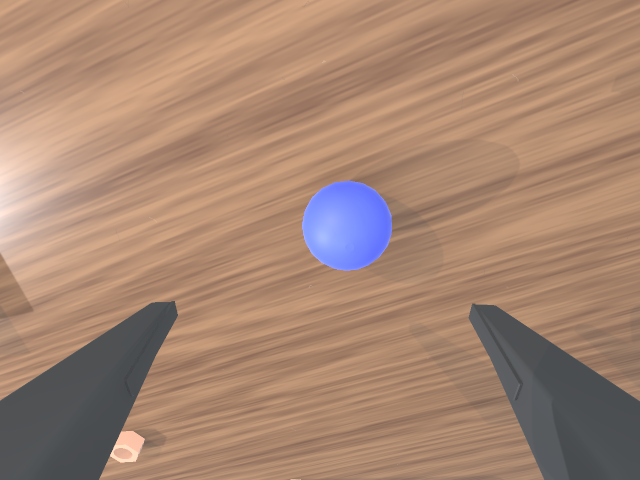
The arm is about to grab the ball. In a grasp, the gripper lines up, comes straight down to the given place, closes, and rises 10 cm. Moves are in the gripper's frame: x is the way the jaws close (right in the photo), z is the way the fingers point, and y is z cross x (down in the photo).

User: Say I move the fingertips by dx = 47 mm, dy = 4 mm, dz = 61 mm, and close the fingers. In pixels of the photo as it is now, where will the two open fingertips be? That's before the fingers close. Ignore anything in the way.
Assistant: [340, 224] and [527, 226]

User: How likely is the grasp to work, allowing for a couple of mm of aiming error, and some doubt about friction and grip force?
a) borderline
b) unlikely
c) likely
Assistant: b
